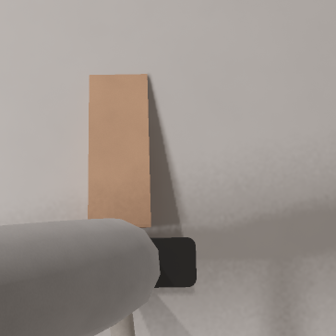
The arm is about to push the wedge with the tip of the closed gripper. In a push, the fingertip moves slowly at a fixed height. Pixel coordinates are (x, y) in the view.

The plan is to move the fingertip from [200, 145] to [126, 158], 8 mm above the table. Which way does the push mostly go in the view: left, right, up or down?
left

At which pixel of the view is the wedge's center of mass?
[119, 171]

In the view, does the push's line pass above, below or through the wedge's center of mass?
Above it

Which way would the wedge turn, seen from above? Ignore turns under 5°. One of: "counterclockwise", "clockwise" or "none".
counterclockwise
